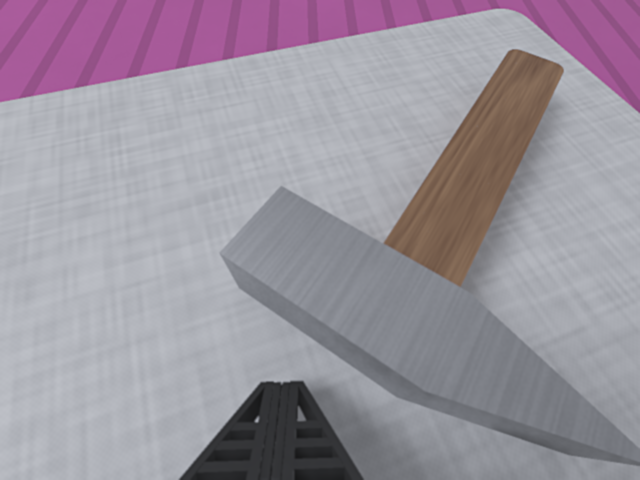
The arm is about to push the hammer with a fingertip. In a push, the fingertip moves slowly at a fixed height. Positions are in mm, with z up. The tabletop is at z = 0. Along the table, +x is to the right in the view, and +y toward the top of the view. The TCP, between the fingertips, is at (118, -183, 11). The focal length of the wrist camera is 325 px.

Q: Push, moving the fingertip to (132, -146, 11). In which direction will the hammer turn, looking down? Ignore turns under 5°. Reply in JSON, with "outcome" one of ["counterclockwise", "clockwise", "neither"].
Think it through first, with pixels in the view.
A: The push goes from (282, 390) to (328, 280).
In the view, it goes mostly up.
The center of mass is at (385, 299). Projected to the push's height, it's at (382, 303).
The push's line passes left of the center of mass.
Pushing up, left of the center of mass, turns it clockwise.
Answer: {"outcome": "clockwise"}
